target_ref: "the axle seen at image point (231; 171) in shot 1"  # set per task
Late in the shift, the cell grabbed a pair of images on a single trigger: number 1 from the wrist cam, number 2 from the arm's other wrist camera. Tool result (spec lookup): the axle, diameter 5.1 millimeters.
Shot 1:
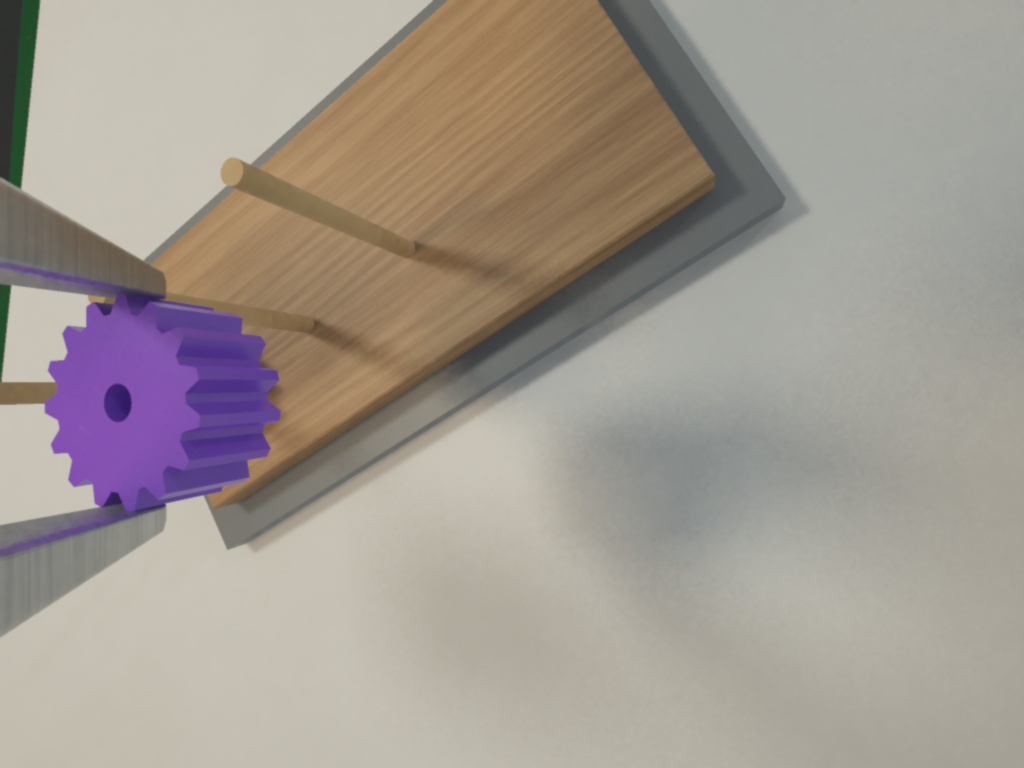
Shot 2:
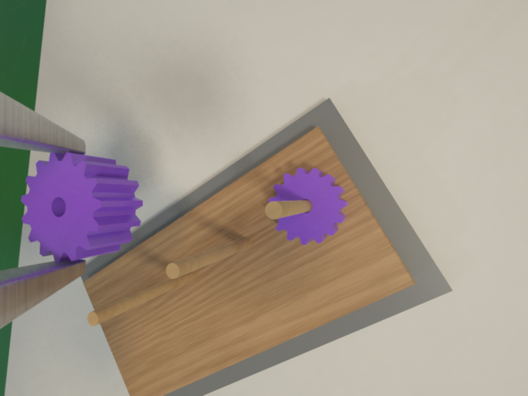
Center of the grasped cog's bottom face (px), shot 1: (206, 400)
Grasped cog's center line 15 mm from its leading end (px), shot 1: (126, 402)
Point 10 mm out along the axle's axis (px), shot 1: (182, 150)
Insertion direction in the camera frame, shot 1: [0.33, 0.00, 0.94]
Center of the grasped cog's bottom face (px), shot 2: (104, 205)
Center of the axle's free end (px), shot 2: (92, 318)
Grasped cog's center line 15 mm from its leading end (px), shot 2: (62, 206)
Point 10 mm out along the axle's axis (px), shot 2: (65, 330)
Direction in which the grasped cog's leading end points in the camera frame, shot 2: [0.33, 0.00, 0.94]
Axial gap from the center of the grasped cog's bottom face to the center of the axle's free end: 0.2 mm
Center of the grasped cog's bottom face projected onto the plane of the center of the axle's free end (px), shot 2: (104, 205)
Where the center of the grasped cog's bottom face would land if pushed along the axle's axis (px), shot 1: (207, 400)
